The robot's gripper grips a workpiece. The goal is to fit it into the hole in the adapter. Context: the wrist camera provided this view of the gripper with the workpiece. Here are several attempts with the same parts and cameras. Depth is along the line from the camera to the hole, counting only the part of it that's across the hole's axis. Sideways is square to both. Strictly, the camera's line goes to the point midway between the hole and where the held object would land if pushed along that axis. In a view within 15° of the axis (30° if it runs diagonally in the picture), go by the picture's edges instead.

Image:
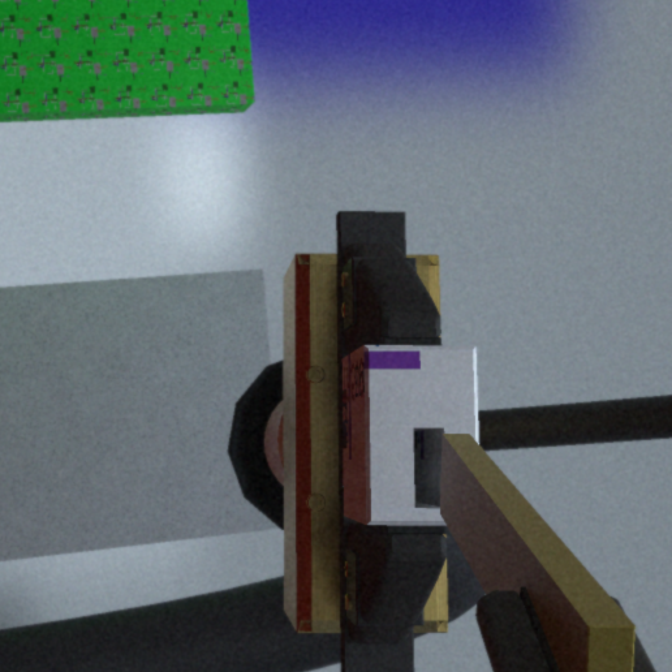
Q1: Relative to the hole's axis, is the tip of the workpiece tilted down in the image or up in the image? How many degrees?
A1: Up, 14.9°

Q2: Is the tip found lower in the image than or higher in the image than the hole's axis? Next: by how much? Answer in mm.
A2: Lower, 0.7 mm

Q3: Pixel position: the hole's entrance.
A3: (429, 467)

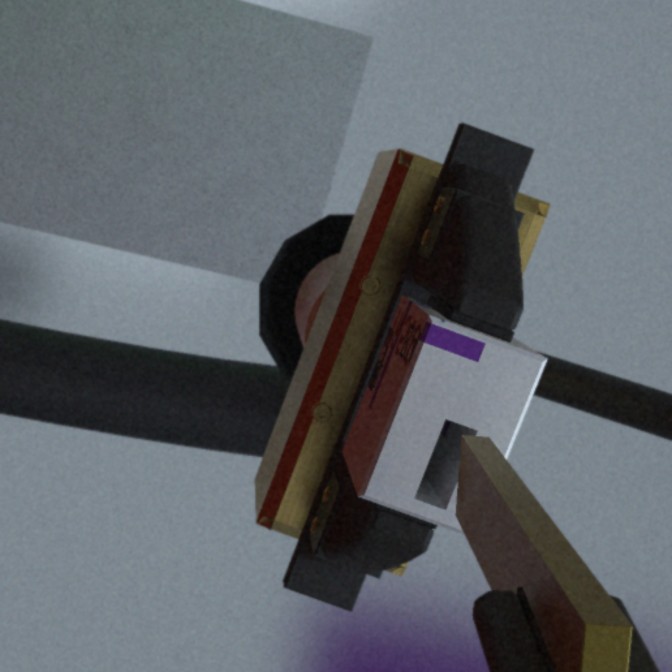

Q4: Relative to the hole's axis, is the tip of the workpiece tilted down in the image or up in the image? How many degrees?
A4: Down, 0.4°

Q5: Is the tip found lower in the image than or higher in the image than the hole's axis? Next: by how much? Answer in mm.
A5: Higher, 0.2 mm

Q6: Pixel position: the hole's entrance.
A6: (445, 464)

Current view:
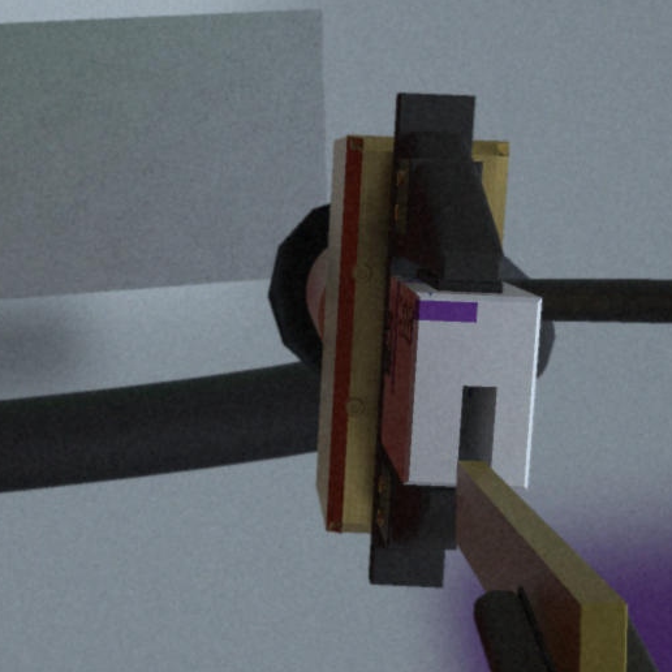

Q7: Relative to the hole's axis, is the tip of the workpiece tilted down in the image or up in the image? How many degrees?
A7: Down, 5.1°

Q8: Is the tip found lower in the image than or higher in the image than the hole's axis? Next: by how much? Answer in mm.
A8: Lower, 11.1 mm

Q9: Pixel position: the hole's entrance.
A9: (477, 428)

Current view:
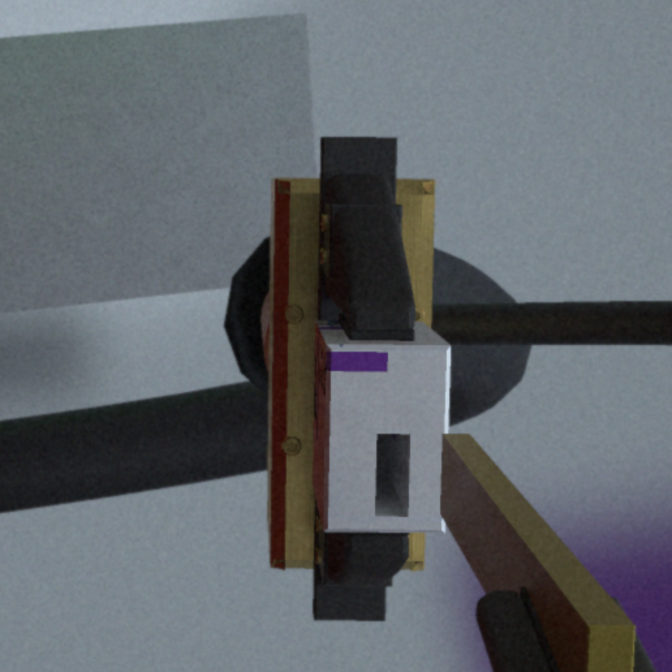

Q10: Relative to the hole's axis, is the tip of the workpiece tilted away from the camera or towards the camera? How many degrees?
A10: 0.0°

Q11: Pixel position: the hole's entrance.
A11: (392, 475)
